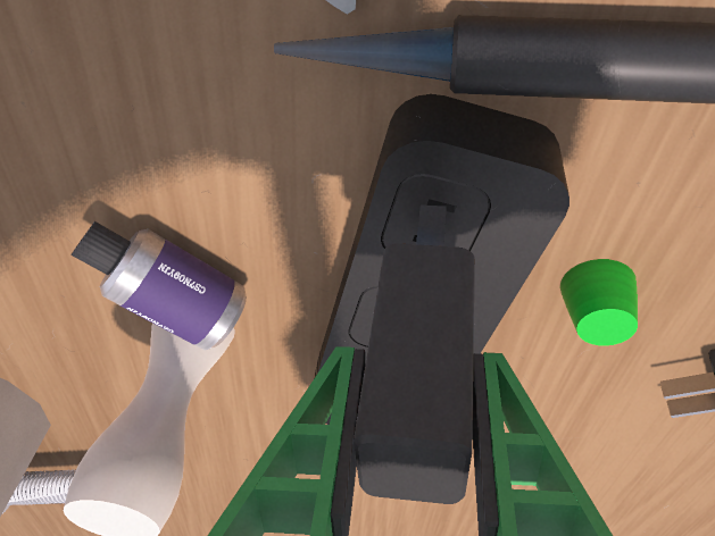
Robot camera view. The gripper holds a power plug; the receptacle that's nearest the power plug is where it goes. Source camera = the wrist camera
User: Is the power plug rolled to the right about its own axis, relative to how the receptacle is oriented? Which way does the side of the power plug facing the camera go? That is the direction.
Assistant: no
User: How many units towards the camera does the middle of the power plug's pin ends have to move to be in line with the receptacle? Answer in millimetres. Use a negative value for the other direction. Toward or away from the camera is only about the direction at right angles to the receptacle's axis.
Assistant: -1.3
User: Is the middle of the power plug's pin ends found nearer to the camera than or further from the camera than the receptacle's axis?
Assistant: nearer
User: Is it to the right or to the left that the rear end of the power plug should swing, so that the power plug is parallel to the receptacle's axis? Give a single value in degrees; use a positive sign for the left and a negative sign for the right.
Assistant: -1
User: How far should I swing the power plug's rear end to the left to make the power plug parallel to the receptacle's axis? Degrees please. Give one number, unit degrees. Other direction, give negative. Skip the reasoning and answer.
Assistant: -1
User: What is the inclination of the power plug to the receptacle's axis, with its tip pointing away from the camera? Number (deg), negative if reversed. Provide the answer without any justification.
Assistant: -3
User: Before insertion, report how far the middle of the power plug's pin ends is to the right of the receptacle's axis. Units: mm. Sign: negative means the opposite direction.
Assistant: -0.3
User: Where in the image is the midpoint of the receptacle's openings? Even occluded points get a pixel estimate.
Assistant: (433, 224)
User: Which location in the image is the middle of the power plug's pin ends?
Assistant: (432, 225)
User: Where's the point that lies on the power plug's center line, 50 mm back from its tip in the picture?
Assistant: (417, 406)
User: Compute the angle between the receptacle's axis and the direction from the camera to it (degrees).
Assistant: 42 degrees
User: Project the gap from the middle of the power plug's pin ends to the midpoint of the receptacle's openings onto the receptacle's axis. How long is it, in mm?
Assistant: 1.9 mm
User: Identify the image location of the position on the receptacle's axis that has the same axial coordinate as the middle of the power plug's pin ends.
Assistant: (433, 229)
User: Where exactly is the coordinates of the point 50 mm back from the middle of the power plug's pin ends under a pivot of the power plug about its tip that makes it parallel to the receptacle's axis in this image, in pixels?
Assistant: (421, 399)
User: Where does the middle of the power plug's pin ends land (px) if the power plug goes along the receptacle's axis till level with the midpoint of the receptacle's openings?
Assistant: (433, 220)
